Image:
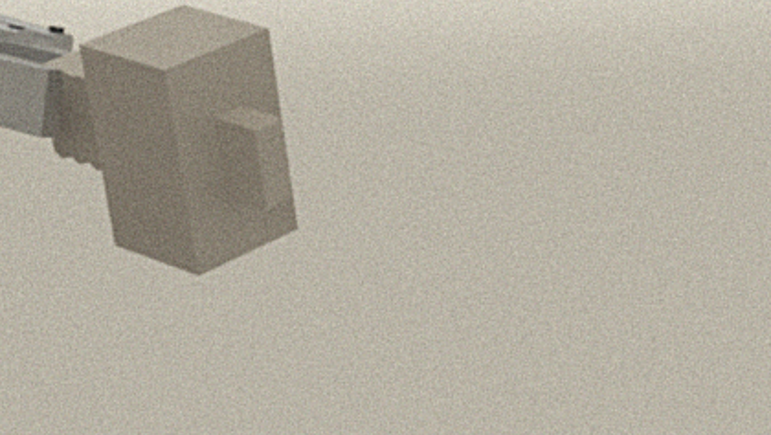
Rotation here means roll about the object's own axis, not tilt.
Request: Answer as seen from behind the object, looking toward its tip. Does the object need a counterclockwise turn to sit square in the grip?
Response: Yes
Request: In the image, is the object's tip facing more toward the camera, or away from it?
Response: Toward
